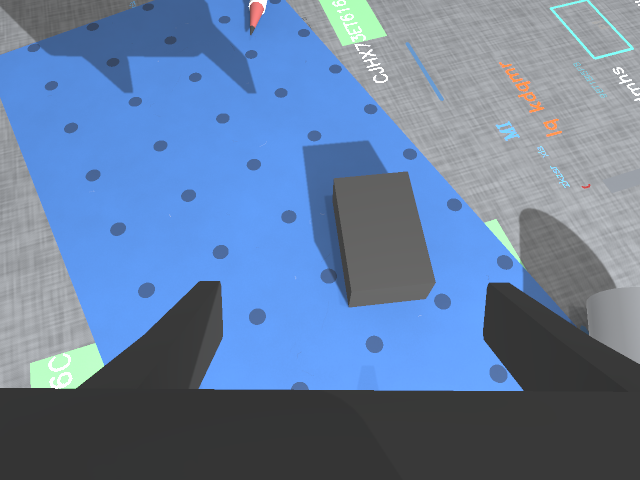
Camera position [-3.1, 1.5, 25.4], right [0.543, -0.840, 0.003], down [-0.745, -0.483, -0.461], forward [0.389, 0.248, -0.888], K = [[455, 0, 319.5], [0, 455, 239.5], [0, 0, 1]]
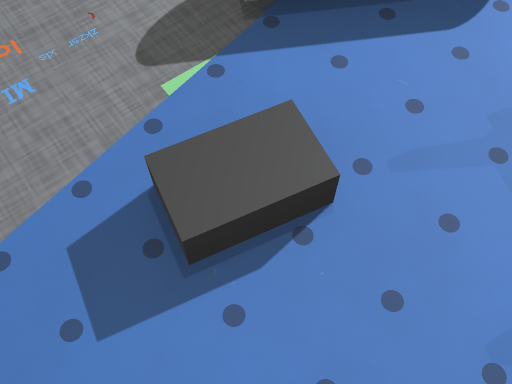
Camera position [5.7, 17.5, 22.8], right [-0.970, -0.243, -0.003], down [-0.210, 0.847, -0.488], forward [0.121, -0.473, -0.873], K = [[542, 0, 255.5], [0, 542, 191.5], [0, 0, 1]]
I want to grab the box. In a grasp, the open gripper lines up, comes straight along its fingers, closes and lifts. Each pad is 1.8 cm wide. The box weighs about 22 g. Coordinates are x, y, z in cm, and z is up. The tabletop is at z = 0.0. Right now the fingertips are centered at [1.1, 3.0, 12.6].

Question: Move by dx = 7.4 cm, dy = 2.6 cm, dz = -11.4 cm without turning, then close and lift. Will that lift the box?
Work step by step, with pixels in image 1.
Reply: Open fingertips: [301, 248] and [431, 249]
Their height above the table: 1.2 cm
Way in: clear.
The fingers overlap it by 2.5 cm from their tips.
Width at the pads: 4.5 cm
Once gripped, the pads press on it head-on.
Weight: about 22 g
Center of mass: [379, 237]
The pads can hold that.
Answer: Yes.
